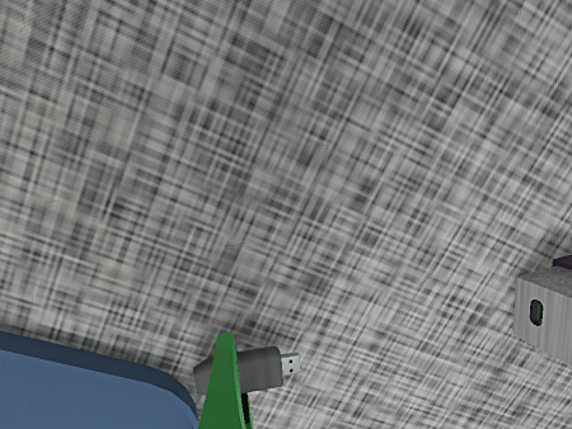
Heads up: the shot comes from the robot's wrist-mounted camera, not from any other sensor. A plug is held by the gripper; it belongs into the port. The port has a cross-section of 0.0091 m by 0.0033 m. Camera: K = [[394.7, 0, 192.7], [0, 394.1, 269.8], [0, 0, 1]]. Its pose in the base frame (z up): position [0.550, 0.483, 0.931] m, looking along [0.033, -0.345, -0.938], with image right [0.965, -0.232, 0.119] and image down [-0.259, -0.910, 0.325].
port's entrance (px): (536, 312)
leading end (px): (299, 362)
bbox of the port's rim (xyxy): [531, 301, 541, 323]
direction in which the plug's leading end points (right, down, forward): [0.99, -0.16, 0.05]
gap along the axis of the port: 90 mm
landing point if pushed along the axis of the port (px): (541, 295)
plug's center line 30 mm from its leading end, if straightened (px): (216, 385)
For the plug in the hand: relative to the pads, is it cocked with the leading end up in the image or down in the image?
down
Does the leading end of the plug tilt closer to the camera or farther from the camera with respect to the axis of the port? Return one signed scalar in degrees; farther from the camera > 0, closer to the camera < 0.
2.7
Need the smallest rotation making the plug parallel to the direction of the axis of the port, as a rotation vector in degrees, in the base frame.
[0, 1, 6]
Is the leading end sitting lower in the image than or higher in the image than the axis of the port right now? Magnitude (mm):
higher, 5 mm
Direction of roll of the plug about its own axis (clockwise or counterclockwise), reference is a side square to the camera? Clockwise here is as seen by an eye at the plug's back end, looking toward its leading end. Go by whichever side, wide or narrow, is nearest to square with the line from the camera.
clockwise
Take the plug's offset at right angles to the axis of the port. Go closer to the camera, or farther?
Farther.
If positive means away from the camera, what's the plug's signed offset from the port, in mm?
-6 mm
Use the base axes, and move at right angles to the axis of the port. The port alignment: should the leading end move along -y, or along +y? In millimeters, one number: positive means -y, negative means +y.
8
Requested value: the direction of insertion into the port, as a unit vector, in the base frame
[1.00, 0.00, 0.00]
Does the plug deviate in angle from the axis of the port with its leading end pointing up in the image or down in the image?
down
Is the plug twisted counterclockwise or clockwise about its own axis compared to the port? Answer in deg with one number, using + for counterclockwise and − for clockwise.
2.4
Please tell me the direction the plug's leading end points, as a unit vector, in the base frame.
[0.99, -0.10, 0.02]
